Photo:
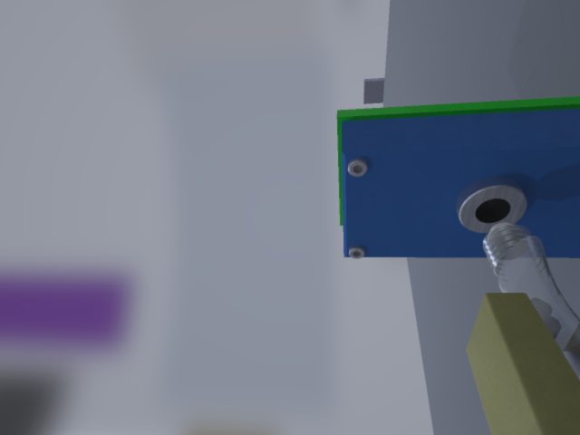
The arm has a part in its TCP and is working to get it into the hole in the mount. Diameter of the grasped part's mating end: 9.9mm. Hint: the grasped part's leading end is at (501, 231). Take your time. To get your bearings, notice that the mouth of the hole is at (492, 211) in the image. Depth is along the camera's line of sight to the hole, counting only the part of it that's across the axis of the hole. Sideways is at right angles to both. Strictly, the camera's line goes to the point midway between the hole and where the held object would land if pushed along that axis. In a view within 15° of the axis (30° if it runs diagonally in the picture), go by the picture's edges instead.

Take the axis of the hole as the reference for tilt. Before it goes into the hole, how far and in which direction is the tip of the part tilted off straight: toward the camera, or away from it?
6° away from the camera
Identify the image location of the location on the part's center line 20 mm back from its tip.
(523, 274)
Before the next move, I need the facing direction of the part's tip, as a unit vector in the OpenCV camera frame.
[0.15, -0.58, 0.80]
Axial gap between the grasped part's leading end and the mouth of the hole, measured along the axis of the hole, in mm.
10 mm
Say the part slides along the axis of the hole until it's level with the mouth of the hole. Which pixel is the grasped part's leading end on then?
(492, 211)
